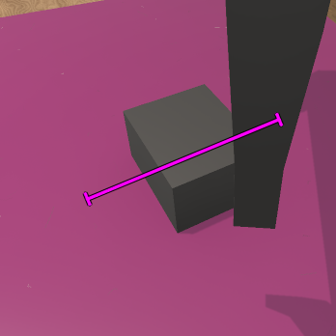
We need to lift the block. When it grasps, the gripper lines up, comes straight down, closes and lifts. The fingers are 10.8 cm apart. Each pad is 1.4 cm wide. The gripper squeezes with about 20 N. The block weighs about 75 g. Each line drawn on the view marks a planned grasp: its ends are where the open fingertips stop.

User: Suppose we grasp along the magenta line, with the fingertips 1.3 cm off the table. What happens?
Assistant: It's held firmly, and lifts cleanly.
